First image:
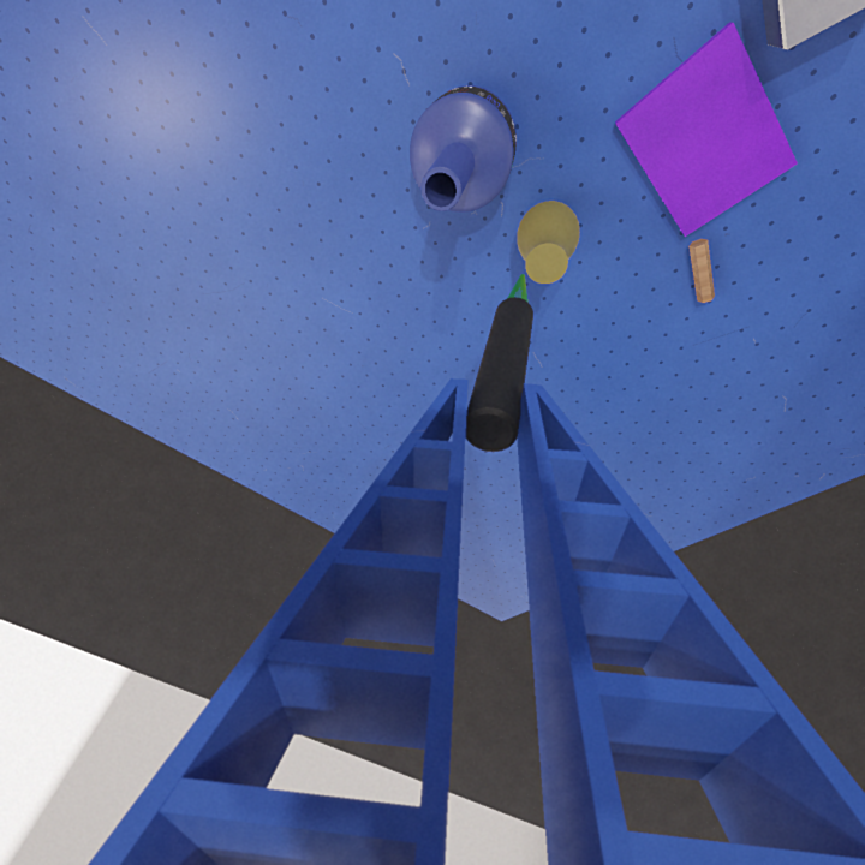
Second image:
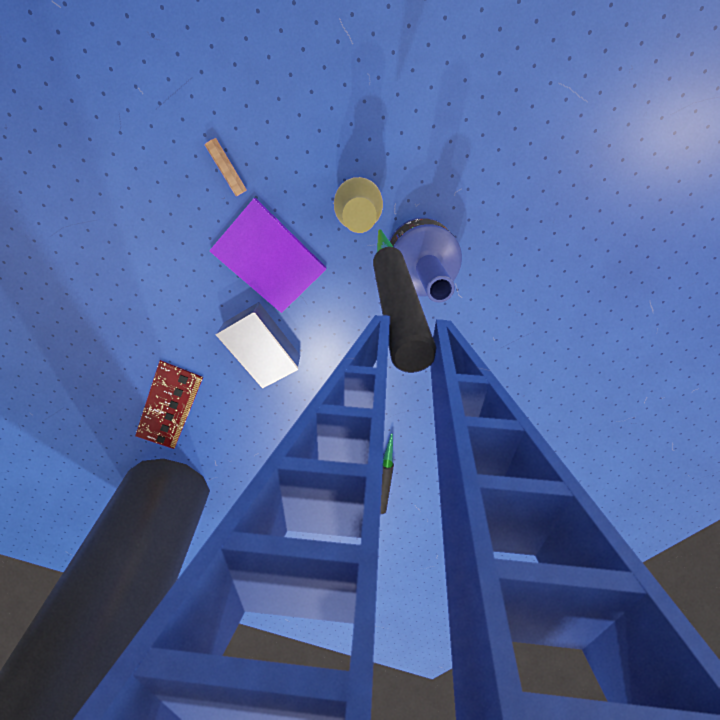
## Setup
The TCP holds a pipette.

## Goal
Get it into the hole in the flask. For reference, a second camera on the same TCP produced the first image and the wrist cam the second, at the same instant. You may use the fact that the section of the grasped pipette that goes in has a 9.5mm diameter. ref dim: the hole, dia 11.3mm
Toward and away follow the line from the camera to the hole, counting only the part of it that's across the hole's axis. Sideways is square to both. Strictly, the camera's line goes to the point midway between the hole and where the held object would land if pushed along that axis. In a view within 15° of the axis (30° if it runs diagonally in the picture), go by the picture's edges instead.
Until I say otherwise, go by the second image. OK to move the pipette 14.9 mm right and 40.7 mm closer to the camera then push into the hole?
No. That move goes the wrong way. Tilt the pipette's back end 5° closer to the camera, pivoting on its tip. Move the pipette 14.9 mm right and 40.7 mm farther from the camera. Then slide it straight in.

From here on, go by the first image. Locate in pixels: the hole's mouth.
(440,190)

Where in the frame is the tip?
(522,276)

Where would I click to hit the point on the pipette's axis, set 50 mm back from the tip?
(510,333)

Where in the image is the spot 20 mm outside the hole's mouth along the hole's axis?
(429,208)

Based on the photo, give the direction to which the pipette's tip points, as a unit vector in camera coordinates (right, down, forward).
[0.22, -0.60, 0.77]

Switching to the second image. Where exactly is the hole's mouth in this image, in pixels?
(440,289)

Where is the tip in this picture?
(379,231)

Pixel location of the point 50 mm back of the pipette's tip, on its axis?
(392,276)

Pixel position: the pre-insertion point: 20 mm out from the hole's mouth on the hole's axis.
(449,305)

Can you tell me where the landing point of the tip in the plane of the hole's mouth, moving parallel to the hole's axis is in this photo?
(379,231)

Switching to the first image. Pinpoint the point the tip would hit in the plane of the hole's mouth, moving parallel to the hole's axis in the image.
(522,276)

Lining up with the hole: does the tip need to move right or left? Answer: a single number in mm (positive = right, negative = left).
-38.3

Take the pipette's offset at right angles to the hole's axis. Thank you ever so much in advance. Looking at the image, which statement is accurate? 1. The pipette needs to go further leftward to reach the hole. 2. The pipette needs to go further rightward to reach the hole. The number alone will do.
1
